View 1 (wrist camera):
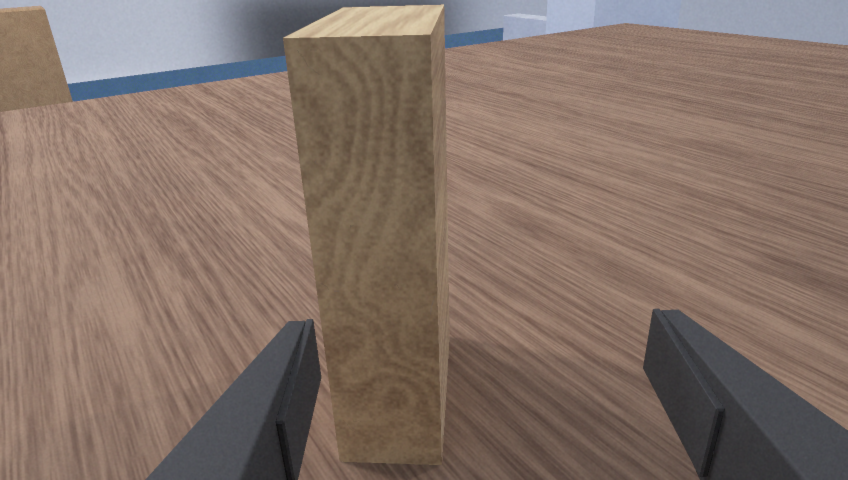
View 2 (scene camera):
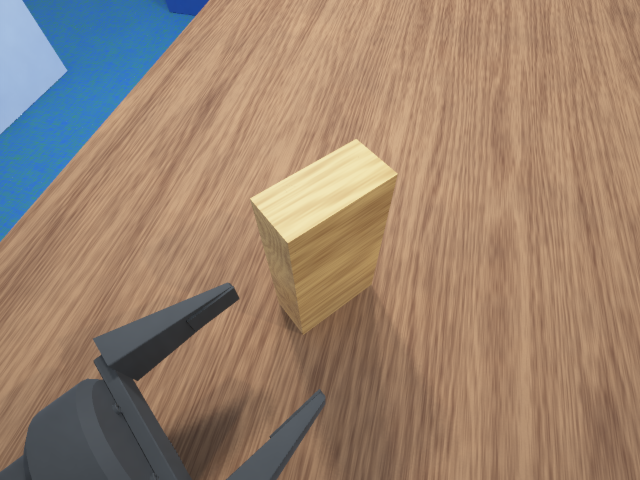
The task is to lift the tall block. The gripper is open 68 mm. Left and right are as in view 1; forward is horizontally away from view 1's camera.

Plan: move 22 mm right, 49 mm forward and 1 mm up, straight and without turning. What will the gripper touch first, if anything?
The tall block

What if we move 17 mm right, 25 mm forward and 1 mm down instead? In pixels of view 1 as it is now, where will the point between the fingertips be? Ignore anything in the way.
[541, 283]

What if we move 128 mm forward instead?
[453, 149]
